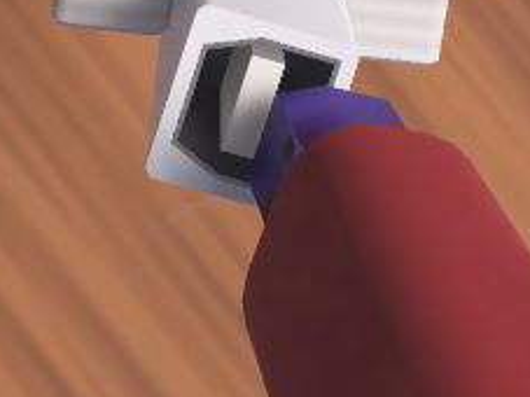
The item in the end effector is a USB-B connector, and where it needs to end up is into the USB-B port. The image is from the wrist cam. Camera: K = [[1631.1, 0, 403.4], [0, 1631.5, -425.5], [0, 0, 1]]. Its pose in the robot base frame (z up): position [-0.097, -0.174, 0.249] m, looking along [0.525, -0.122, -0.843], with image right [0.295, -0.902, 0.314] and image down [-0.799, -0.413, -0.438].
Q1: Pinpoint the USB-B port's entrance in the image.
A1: (253, 112)

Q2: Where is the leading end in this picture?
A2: (314, 144)

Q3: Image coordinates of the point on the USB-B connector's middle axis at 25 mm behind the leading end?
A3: (428, 386)

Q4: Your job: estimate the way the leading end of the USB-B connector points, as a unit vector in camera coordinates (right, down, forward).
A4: [-0.27, -0.14, 0.95]

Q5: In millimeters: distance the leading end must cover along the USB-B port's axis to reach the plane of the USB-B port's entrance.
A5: 1 mm

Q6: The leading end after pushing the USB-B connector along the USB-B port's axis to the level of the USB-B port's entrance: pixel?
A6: (313, 137)

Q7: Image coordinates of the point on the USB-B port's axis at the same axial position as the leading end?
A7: (253, 119)

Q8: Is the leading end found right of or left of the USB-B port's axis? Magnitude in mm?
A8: right, 4 mm

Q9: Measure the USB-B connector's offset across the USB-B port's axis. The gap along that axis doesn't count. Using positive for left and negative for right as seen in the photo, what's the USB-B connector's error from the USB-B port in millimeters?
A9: -4 mm

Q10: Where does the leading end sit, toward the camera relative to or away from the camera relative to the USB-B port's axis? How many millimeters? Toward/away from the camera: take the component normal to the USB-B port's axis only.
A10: away, 2 mm

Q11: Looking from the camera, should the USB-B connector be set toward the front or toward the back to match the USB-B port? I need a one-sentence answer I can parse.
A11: It should be set toward the front.

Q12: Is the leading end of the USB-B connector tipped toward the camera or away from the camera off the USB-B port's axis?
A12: toward

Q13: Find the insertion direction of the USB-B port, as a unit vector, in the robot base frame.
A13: [0.52, 0.00, -0.85]

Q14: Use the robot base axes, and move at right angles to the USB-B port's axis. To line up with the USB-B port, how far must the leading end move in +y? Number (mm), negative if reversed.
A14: +4

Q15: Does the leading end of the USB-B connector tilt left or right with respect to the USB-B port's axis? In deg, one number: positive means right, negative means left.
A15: -9

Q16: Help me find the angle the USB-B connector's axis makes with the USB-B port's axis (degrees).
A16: 11°
